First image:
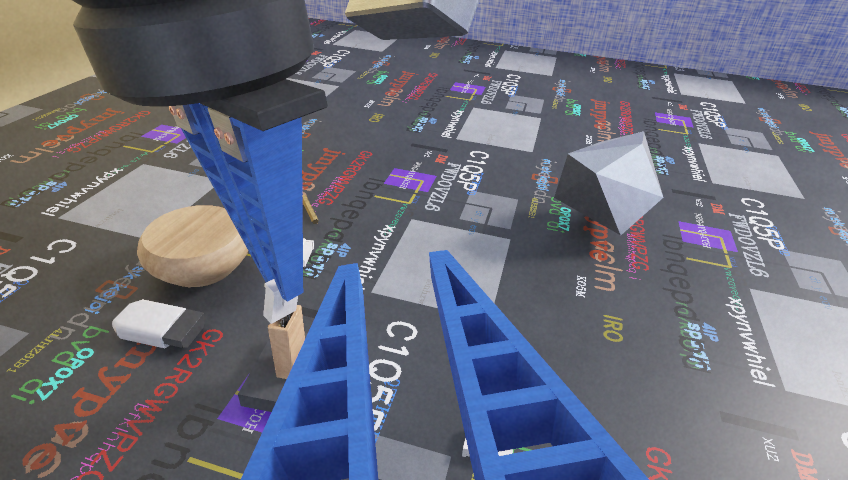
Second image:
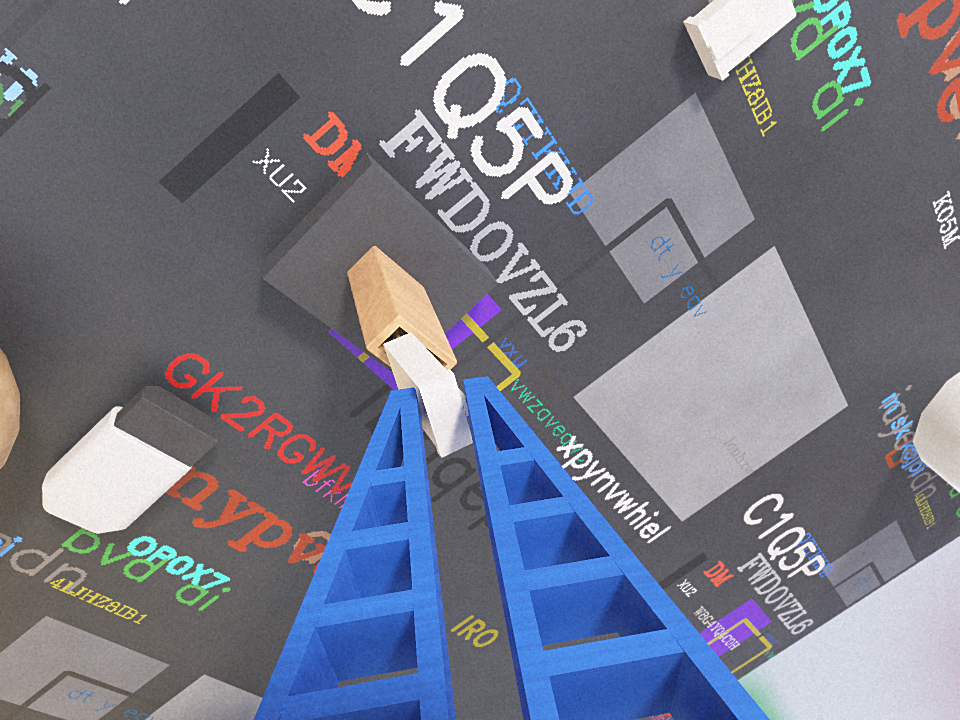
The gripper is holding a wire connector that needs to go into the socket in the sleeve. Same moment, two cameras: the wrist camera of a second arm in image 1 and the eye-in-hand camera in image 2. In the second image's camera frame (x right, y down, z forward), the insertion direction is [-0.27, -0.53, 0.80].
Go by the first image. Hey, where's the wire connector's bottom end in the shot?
[279, 313]
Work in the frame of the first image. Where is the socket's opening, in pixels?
[284, 316]
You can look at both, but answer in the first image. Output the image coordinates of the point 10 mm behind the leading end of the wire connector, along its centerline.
[281, 299]
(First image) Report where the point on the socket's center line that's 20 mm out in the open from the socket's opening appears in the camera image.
[280, 286]
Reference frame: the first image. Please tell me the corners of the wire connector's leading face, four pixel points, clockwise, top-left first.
[263, 316], [288, 302], [295, 310], [271, 324]
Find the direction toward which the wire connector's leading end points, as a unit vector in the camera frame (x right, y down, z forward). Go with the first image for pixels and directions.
[-0.25, 0.75, 0.62]
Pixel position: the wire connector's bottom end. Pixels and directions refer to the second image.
[406, 366]
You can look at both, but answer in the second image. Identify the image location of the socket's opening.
[413, 356]
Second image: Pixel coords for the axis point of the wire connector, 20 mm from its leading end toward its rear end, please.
[440, 408]
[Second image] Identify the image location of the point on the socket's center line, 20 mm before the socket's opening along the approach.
[432, 410]
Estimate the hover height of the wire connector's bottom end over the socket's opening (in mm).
1.3 mm
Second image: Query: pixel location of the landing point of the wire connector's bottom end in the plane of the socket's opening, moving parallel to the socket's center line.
[405, 363]
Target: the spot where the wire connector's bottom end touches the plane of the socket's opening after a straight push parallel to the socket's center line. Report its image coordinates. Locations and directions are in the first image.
[280, 315]
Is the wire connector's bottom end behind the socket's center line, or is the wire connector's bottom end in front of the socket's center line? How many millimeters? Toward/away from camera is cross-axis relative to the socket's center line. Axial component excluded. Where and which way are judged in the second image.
behind, 1.2 mm
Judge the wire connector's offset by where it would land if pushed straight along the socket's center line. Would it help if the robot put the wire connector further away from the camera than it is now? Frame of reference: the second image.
No
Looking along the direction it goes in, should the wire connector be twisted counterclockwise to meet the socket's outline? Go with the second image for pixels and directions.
Yes.
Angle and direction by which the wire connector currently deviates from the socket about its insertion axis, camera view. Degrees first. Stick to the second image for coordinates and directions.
31° clockwise
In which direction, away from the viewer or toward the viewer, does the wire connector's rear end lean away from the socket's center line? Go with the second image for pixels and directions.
toward
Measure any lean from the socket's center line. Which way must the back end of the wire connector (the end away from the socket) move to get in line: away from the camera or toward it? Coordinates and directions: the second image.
Away from the camera
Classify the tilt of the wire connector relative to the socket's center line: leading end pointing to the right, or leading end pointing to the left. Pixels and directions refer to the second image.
left
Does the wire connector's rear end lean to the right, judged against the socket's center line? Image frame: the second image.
yes
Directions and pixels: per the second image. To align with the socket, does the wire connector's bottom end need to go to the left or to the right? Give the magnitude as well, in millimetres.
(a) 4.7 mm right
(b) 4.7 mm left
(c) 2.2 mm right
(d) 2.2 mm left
c
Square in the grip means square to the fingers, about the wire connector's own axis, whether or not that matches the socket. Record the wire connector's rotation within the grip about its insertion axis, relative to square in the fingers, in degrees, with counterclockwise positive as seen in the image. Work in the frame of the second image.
+7°
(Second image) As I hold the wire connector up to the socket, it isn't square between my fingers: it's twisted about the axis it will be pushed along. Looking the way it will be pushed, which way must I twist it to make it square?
Clockwise
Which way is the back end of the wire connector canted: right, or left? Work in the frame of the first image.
It's canted right.
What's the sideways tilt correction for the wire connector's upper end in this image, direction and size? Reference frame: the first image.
Left, 10°
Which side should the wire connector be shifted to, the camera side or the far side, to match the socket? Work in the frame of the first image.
The camera side, 1.2 mm.
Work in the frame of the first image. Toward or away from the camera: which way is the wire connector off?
Away from the camera
